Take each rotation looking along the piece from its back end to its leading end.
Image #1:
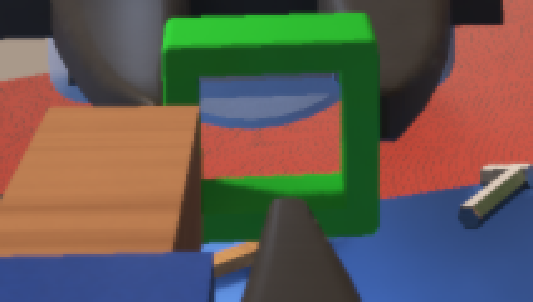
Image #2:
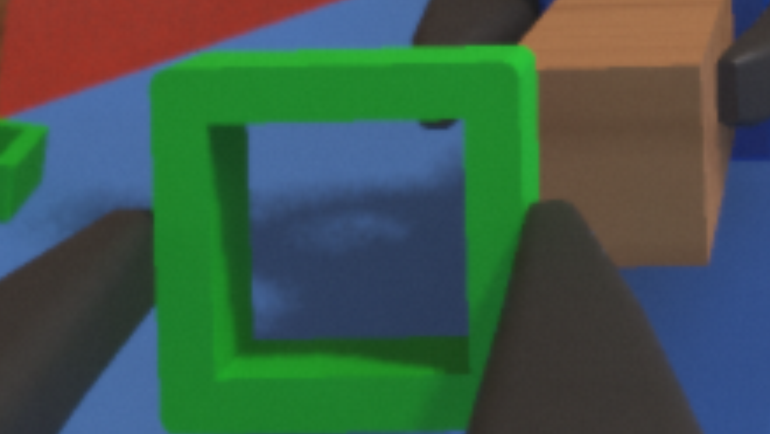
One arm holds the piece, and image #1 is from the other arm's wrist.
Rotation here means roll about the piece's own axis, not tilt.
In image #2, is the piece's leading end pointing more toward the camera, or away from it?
away
